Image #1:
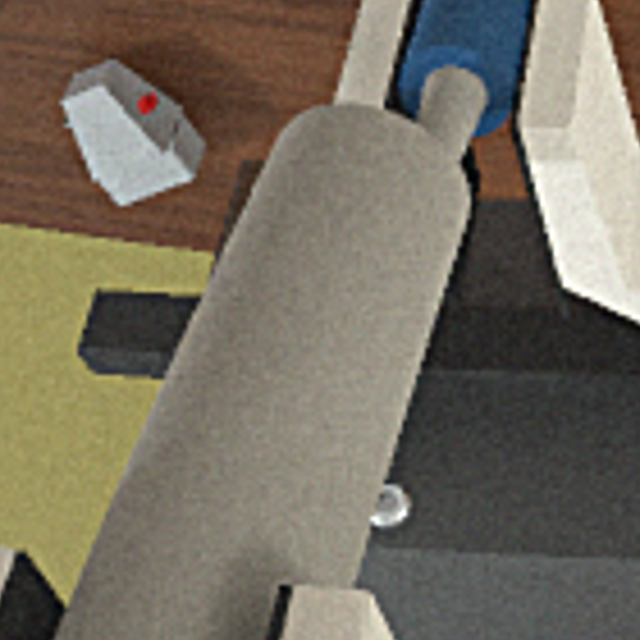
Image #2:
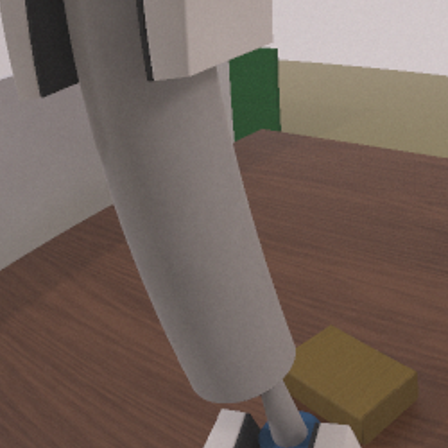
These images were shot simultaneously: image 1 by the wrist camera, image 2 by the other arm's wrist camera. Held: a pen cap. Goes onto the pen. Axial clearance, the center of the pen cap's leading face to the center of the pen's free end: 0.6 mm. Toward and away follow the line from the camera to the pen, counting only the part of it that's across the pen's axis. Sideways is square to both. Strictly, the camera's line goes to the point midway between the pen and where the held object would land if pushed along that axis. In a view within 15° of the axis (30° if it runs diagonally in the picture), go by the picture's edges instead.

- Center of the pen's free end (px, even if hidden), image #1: (427, 183)
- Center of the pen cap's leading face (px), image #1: (372, 179)
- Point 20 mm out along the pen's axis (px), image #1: (367, 389)
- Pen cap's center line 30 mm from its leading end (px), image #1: (243, 514)
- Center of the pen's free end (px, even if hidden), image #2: (267, 375)
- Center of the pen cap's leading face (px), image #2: (243, 364)
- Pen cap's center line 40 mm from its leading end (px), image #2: (144, 57)
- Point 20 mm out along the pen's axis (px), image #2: (225, 236)
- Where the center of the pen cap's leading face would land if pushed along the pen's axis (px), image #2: (244, 368)
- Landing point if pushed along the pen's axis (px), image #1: (374, 174)
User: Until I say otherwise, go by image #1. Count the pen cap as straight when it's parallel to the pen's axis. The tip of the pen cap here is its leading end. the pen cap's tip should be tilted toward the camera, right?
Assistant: no
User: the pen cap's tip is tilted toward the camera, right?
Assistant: yes
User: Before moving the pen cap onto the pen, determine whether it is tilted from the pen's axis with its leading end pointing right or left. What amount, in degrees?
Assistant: Right, 2°
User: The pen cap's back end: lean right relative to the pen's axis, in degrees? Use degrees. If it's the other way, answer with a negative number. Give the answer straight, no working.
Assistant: -2
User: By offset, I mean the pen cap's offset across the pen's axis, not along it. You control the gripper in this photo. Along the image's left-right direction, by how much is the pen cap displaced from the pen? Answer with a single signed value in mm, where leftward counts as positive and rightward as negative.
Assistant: +4.0 mm
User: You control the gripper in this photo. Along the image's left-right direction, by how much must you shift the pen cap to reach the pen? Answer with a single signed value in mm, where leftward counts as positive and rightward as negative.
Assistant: -4.0 mm
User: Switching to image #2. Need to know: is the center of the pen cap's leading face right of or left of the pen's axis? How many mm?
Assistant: Left, 2.7 mm
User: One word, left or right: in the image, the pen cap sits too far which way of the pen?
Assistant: left
